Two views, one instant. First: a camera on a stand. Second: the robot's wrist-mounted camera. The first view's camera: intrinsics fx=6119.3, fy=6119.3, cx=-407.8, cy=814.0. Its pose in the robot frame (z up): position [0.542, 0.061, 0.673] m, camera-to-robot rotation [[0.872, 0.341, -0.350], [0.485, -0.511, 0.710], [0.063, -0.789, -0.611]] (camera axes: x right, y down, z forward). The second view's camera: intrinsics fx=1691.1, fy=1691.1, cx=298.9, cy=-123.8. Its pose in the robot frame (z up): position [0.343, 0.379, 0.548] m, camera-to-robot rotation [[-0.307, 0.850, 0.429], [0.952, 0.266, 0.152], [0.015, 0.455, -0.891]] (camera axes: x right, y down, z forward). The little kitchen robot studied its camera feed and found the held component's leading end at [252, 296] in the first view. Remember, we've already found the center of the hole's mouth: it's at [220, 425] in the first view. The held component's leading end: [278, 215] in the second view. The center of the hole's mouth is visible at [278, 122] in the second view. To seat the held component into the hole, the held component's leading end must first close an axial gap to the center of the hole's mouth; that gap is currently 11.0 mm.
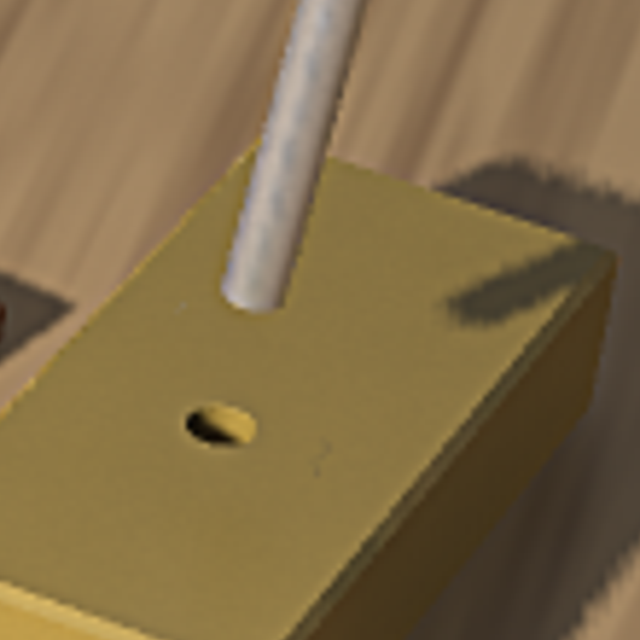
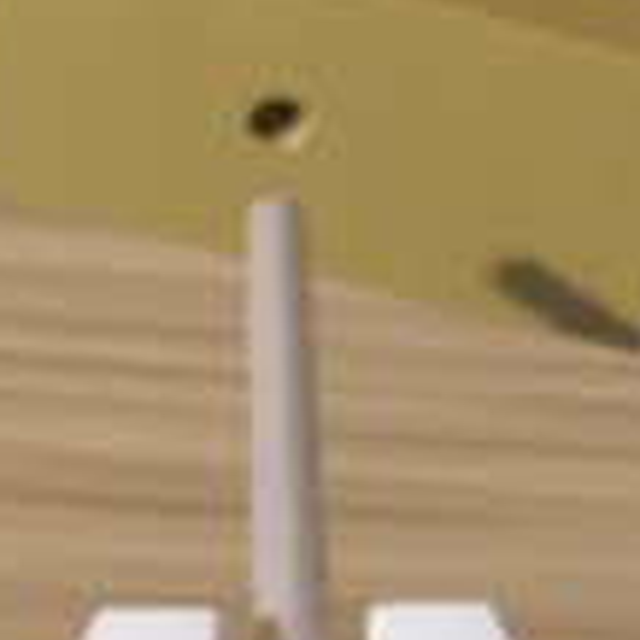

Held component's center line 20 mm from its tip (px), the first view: [320, 51]
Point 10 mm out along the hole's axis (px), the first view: [239, 306]
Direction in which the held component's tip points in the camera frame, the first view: [-0.16, 0.78, 0.60]
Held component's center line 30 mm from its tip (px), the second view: [290, 561]
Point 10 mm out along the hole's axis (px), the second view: [279, 198]
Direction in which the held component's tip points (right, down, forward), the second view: [-0.04, -0.54, 0.84]
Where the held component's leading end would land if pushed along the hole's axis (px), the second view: [278, 130]
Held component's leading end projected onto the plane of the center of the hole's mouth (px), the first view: [232, 427]
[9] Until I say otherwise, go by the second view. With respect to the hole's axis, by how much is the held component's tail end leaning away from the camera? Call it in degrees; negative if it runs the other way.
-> 6
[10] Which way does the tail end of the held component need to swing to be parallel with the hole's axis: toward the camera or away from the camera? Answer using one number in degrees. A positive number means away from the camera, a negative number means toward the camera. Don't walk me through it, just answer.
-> -6
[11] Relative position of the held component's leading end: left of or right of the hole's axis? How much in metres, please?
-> 0.000 m
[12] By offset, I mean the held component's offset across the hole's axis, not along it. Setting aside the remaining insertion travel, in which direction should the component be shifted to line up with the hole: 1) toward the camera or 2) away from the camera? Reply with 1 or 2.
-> 1
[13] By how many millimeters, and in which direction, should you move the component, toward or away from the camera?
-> 1 mm toward the camera
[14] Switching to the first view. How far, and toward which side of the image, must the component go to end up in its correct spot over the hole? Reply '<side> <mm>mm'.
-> left 1mm
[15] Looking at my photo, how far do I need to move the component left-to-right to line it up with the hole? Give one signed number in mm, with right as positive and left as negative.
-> -1 mm
